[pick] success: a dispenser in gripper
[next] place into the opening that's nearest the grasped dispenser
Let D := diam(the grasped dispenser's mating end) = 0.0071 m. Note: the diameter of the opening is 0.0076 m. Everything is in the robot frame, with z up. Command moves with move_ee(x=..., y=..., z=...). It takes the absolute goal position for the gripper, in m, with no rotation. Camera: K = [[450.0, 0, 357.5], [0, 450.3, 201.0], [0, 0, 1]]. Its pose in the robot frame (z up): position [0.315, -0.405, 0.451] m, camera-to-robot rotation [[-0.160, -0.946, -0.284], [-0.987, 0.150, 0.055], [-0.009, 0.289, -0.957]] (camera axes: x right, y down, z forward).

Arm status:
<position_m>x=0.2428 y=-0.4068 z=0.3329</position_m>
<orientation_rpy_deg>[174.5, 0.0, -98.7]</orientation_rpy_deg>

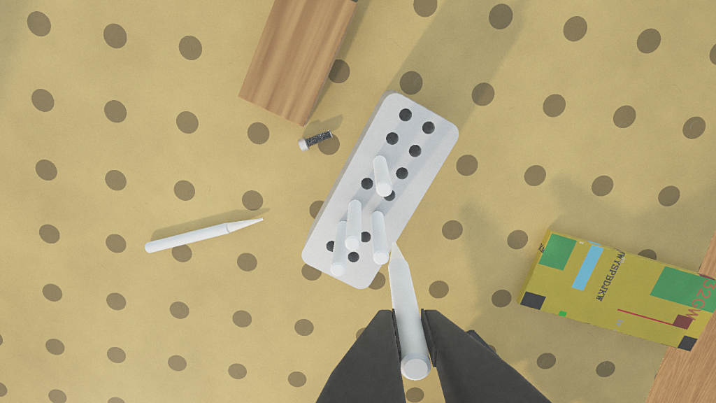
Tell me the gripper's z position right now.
0.3329
